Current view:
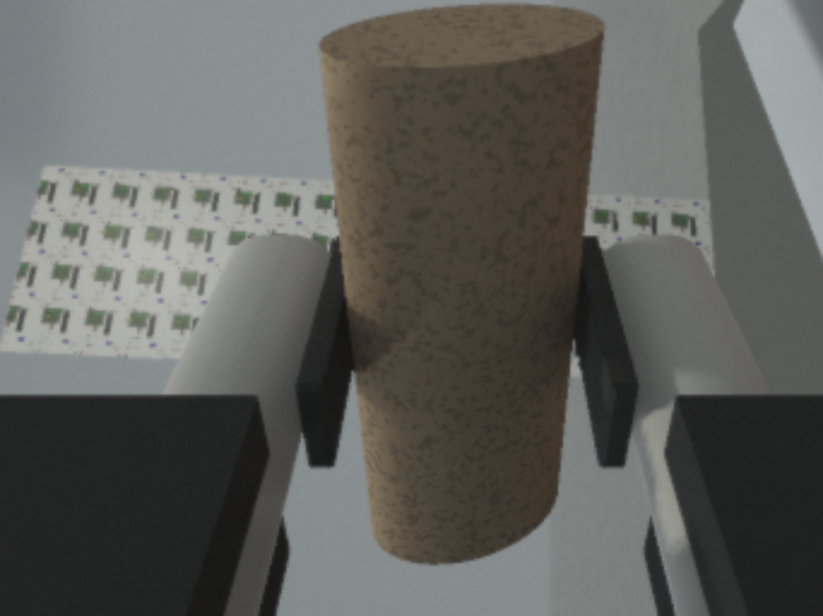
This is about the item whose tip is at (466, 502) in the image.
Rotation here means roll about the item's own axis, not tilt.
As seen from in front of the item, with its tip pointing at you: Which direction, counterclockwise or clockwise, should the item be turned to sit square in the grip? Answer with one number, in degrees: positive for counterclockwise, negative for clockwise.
17
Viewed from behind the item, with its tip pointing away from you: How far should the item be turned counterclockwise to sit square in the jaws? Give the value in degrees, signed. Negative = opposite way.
-17
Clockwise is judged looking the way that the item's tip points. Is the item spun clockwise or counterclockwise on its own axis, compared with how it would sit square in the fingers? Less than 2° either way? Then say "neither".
Counterclockwise
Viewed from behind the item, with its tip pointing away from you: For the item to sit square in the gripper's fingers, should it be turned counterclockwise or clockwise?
Clockwise
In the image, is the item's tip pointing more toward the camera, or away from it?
Away
